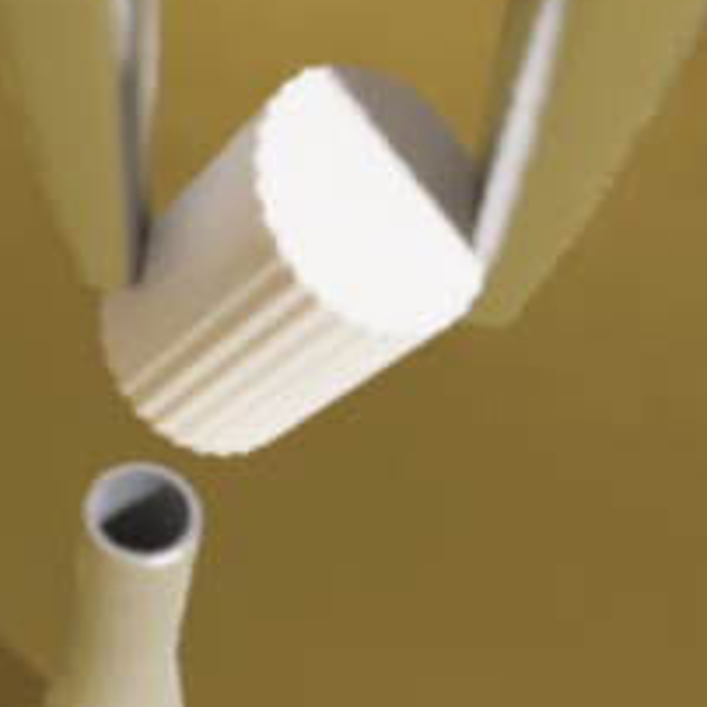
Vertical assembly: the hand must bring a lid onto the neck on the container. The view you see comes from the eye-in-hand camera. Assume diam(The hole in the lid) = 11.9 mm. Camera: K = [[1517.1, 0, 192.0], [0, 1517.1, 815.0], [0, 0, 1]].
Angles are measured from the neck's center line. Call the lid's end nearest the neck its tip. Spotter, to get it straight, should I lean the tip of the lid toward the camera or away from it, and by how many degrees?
Toward the camera, 11.4°
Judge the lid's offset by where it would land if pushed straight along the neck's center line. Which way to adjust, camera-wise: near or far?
Far.
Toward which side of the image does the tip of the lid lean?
Left
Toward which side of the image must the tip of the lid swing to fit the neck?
Right
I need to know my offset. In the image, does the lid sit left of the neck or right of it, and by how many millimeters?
Right of it, 3 mm
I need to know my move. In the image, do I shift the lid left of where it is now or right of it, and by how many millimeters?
Left of it, 3 mm
